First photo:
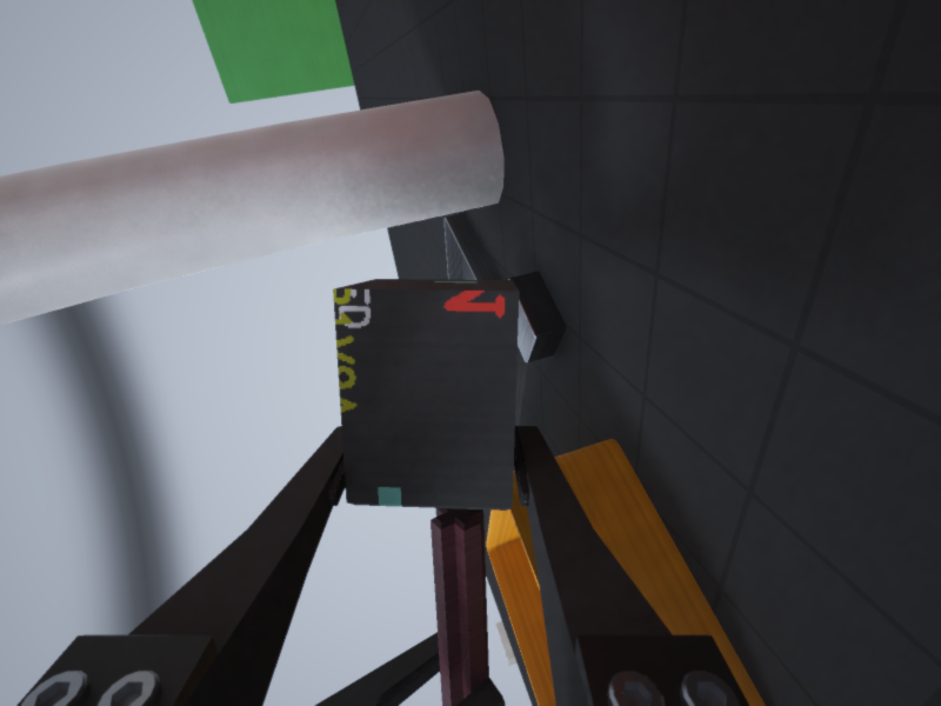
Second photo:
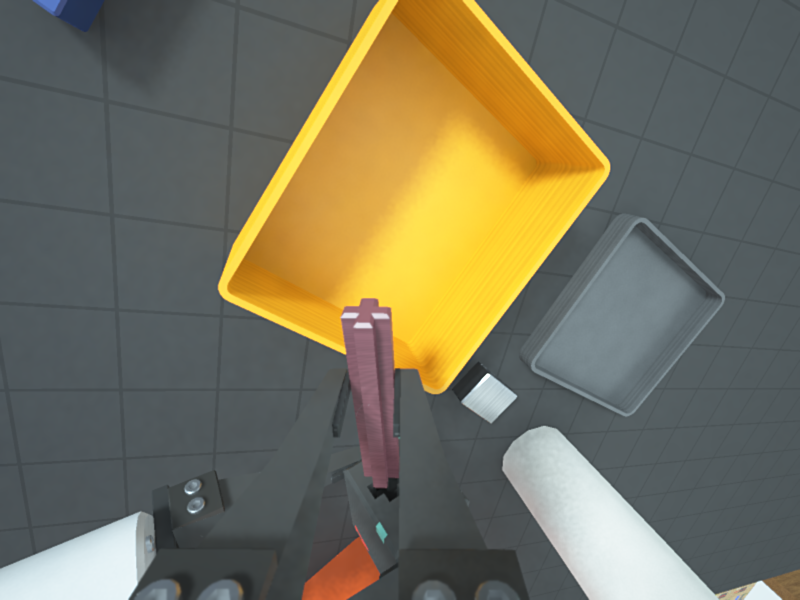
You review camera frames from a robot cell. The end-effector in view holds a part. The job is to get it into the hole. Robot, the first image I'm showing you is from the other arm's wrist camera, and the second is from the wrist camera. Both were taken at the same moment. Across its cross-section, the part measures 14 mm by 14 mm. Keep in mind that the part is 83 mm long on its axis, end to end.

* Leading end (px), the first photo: [457, 511]
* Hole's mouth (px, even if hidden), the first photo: [452, 486]
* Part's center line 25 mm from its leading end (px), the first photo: [461, 590]
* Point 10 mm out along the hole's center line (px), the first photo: [452, 519]
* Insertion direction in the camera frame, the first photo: [0.01, -0.97, -0.22]
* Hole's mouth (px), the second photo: [386, 482]
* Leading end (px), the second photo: [382, 472]
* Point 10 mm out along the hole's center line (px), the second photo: [385, 469]
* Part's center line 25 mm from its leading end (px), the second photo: [378, 434]
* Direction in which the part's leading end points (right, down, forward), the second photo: [0.03, 0.82, 0.57]
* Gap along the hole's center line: 7.2 mm
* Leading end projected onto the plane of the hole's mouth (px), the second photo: [382, 481]
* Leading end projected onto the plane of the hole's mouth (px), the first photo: [457, 488]
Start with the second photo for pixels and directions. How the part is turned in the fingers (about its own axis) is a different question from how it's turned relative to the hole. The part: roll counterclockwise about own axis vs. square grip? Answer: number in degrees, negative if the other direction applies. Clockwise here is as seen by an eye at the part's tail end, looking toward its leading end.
-4
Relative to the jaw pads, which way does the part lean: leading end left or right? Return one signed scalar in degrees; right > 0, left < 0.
+2
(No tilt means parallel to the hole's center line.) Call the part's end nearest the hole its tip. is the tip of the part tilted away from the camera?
no
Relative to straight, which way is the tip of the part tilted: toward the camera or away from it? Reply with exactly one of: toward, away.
toward
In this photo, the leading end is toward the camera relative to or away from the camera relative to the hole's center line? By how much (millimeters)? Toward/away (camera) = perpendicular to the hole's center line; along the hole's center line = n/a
0.8 mm away
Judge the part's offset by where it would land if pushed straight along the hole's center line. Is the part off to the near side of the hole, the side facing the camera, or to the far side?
far
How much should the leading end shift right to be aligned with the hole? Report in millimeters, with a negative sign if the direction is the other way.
+1.4
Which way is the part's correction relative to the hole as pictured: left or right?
Right
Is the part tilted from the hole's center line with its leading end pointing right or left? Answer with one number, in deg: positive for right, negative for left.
+1
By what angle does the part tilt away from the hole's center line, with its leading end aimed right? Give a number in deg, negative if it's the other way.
+1
